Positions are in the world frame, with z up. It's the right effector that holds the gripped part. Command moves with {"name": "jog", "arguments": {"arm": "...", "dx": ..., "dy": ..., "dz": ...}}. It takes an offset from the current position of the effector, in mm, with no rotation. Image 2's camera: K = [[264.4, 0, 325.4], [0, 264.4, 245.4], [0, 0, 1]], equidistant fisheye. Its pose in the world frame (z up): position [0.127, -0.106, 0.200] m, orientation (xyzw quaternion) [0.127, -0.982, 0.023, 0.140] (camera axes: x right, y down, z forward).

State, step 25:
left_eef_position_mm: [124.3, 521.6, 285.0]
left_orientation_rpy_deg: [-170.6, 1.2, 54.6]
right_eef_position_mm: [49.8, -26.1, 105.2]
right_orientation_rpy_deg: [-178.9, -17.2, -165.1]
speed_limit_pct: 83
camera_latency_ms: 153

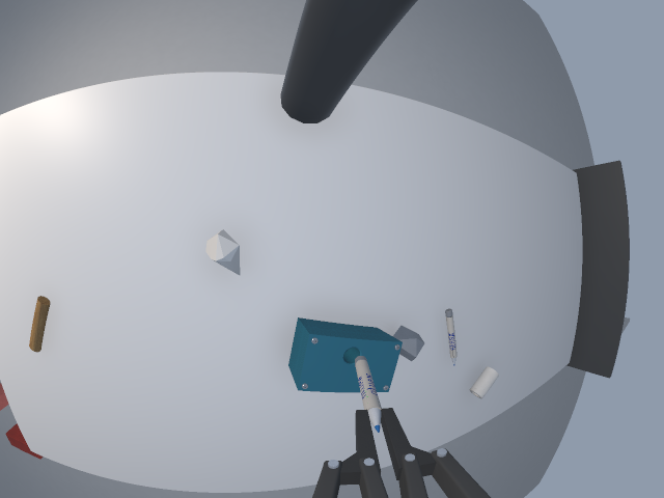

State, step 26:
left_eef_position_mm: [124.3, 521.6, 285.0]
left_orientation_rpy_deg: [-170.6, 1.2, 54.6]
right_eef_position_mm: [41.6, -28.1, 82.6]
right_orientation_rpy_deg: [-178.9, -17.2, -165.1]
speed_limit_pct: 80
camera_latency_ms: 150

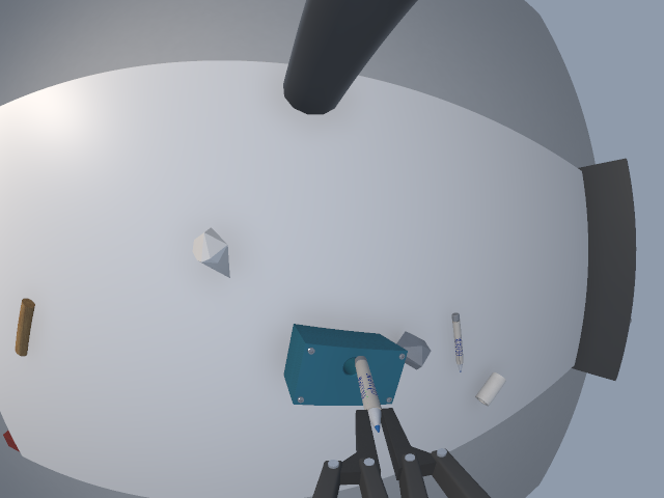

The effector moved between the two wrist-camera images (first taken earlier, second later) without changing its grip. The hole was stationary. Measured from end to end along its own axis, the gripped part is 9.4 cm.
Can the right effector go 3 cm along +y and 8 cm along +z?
{"name": "jog", "arguments": {"arm": "right", "dx": 0.0, "dy": 30.0, "dz": 80.0}}
